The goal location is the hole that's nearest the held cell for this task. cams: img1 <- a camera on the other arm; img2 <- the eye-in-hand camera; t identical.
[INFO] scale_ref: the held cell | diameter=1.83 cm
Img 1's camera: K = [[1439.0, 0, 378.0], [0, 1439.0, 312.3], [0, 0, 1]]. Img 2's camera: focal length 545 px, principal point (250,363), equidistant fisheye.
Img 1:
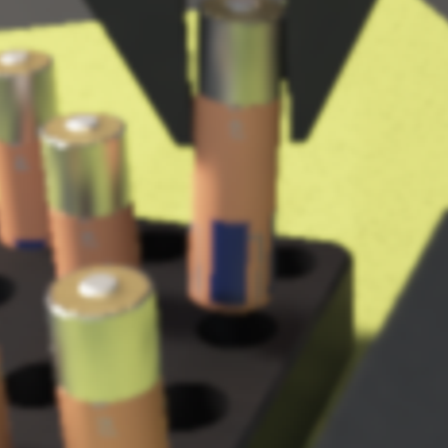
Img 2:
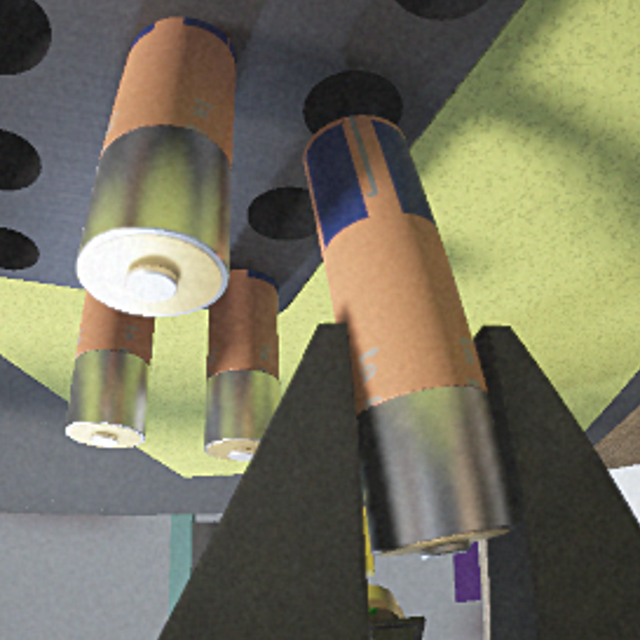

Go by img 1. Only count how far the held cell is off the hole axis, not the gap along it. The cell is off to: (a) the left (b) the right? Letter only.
a

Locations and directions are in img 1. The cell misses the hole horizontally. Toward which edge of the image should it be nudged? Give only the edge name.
right

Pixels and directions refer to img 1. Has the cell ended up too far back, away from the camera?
No

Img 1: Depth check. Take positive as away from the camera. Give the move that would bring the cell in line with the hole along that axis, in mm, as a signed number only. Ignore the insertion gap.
+1
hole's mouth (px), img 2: (353,111)
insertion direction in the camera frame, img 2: [0.00, -0.90, 0.43]
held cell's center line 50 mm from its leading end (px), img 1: (239,78)
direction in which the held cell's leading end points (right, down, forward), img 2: [-0.09, -0.90, 0.43]
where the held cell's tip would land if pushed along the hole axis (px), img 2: (348,116)
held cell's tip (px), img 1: (231,291)

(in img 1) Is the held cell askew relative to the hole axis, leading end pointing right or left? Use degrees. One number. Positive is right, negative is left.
-5

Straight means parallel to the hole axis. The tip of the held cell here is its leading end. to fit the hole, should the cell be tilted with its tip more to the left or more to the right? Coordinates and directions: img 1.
right
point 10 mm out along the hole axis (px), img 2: (360,145)
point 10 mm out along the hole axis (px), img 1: (234,289)
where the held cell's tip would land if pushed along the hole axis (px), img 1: (233,331)
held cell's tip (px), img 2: (355,153)
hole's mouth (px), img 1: (236,328)
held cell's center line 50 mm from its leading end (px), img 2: (424,430)
